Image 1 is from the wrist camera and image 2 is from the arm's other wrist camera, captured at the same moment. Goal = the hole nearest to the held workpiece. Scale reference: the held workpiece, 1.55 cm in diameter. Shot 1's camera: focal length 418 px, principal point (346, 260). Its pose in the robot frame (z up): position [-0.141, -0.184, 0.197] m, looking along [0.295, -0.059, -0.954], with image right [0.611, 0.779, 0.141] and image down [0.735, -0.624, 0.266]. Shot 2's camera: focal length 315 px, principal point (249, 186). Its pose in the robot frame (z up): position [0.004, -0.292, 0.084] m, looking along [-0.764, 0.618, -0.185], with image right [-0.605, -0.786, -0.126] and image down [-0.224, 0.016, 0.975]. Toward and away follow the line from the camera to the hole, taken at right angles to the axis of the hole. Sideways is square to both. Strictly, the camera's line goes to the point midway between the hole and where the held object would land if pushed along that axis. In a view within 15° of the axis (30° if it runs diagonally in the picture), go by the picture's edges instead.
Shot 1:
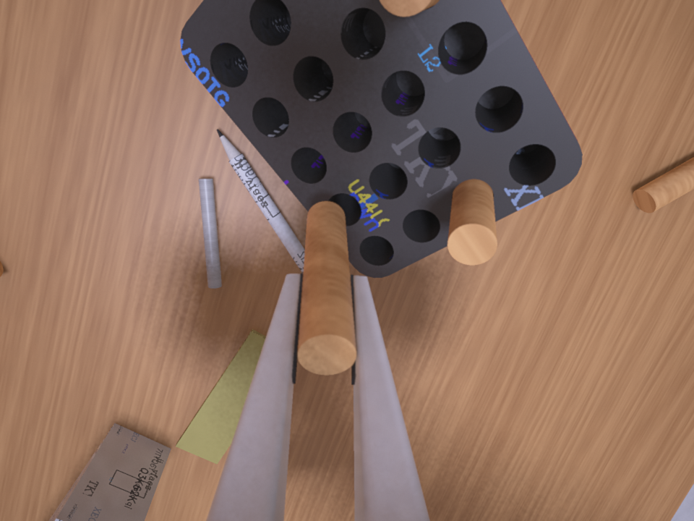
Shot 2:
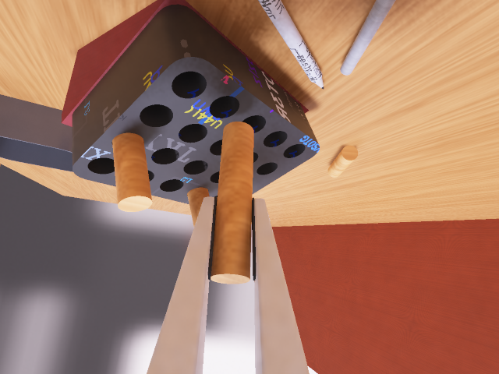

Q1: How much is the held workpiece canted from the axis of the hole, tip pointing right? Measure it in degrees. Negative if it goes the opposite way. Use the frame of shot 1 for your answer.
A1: -16
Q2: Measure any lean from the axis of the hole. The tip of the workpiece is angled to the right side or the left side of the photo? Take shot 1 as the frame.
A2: It is angled to the left side.
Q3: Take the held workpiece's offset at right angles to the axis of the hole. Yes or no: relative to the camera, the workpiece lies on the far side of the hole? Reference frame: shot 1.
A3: No
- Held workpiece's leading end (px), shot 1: (326, 218)
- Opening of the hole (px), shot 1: (343, 210)
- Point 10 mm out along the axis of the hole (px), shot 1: (337, 220)
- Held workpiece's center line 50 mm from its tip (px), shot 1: (326, 297)
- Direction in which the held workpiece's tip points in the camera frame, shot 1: [-0.04, -0.57, 0.82]
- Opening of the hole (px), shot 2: (224, 107)
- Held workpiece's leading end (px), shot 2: (238, 131)
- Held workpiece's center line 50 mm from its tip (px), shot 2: (233, 223)
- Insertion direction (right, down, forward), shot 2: [-0.26, -0.85, 0.46]
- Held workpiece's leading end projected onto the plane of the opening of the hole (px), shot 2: (231, 110)
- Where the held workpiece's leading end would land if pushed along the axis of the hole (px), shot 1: (336, 202)
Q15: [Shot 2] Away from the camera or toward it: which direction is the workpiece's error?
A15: Away from the camera.
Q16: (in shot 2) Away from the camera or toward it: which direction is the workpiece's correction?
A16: Toward the camera.
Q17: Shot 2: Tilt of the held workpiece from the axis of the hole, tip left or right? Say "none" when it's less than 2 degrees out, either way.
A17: Right
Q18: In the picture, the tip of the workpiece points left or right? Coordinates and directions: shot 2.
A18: right
